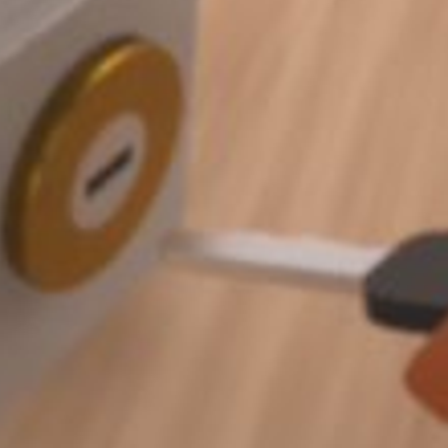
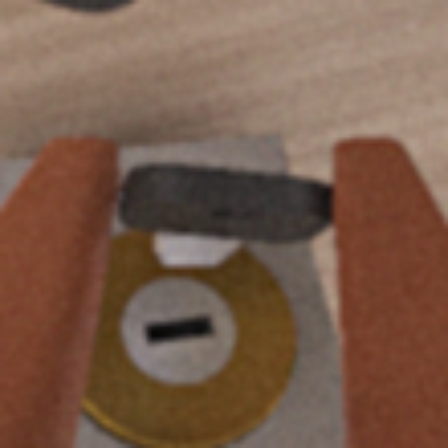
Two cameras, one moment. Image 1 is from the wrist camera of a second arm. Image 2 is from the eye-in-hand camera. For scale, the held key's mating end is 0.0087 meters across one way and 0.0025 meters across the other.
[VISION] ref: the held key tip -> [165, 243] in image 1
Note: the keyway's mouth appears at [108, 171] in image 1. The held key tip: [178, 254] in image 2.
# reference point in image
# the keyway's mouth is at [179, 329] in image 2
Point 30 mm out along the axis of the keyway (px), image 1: [333, 281]
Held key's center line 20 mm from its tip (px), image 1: [319, 263]
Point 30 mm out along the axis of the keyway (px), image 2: [223, 222]
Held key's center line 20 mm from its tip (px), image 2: [199, 232]
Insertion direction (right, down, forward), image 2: [-0.23, 0.48, 0.85]
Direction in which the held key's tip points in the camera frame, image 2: [-0.20, 0.16, 0.97]
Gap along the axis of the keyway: 8.3 mm
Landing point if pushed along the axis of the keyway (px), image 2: [168, 282]
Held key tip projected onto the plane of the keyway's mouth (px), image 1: [107, 214]
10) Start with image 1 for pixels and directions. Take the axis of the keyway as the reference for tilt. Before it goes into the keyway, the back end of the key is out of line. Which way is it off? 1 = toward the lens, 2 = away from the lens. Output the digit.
1
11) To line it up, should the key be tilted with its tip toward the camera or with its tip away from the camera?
Tilt it 10° with its tip toward the camera.
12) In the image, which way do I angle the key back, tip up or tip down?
Tip up
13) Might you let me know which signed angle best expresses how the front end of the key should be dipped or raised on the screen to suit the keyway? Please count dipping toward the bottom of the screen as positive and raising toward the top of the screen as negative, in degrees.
-17°
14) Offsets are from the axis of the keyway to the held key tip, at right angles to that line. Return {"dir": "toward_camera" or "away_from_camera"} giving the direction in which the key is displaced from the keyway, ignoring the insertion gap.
{"dir": "away_from_camera"}
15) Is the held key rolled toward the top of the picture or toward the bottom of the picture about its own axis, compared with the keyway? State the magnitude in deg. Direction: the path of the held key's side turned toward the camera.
14 degrees up
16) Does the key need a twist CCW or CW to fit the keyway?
It needs a 14° twist CCW.
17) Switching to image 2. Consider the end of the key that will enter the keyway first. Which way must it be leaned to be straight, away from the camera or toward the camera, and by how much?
Toward the camera, 19°
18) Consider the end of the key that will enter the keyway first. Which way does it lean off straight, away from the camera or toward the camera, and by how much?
Away from the camera, 19°
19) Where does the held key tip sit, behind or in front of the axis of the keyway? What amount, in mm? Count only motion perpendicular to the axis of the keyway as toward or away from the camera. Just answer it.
5.8 mm behind
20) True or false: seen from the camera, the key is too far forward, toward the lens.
False
